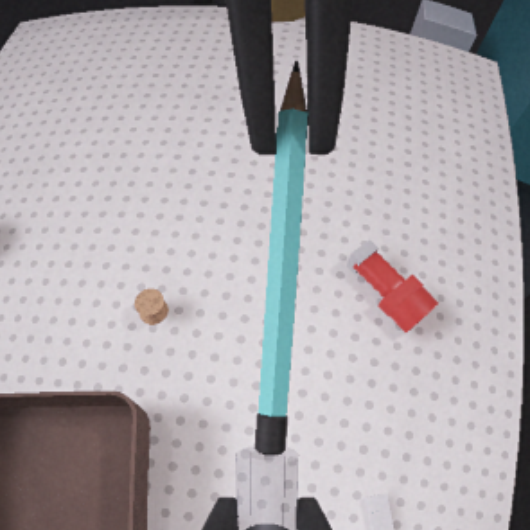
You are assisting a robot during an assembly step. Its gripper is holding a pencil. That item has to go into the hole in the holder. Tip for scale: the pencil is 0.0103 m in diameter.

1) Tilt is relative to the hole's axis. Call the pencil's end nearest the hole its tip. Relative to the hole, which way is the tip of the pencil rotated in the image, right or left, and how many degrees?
Left, 4 degrees
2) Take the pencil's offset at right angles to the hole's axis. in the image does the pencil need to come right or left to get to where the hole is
left
